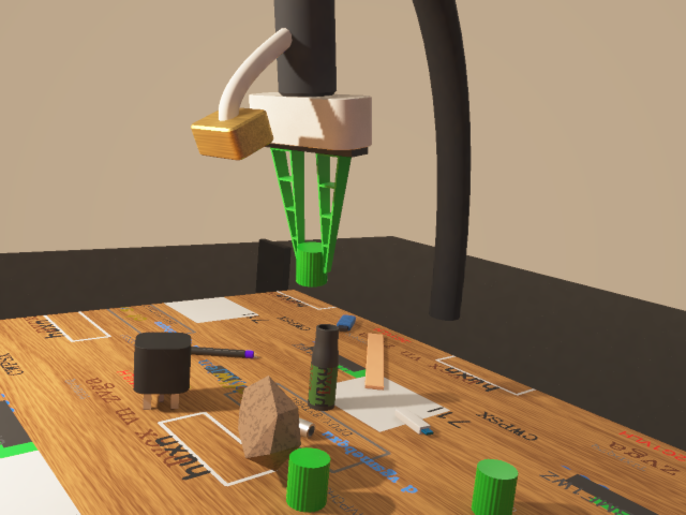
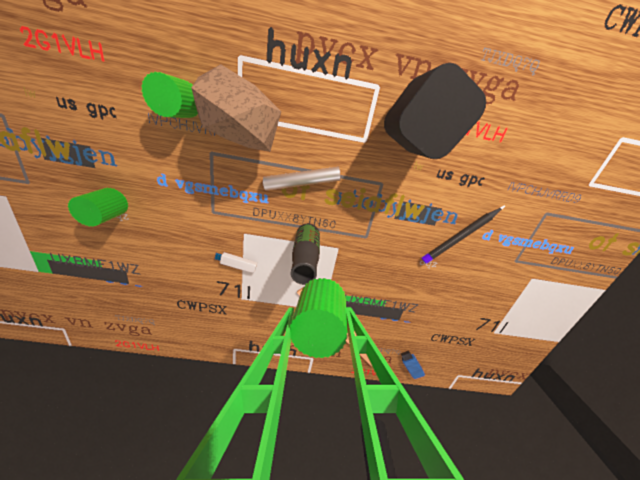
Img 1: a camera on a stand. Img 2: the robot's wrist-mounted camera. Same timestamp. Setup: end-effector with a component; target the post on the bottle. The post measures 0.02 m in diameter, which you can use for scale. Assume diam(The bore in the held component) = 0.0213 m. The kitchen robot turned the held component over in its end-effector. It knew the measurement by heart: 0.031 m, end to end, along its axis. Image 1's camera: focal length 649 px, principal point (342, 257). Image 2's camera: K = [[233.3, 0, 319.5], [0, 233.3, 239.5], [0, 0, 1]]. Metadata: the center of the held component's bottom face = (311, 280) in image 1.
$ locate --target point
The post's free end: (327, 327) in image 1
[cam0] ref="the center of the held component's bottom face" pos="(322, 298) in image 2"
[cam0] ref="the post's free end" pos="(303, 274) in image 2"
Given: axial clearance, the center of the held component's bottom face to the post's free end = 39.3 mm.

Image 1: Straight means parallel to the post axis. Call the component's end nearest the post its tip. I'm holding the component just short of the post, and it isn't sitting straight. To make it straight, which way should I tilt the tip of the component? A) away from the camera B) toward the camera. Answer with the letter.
B
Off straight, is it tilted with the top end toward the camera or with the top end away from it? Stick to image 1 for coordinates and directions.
Top toward
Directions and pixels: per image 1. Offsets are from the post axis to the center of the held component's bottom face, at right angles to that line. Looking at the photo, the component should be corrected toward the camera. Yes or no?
Yes
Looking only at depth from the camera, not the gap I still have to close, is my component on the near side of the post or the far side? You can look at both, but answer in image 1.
It's on the far side.
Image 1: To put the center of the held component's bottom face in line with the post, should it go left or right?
right
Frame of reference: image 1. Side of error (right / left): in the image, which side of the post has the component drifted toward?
Left
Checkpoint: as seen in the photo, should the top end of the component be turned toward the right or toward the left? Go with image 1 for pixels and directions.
right
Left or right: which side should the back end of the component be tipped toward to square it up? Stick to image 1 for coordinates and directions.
Right
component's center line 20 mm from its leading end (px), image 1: (312, 259)
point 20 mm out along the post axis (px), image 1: (329, 304)
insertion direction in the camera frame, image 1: [-0.09, 0.98, 0.19]
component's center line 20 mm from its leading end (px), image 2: (319, 320)
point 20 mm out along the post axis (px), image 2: (301, 291)
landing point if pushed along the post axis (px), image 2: (322, 262)
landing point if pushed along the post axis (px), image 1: (308, 325)
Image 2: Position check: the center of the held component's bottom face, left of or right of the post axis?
right
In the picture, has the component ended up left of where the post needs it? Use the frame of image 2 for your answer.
No
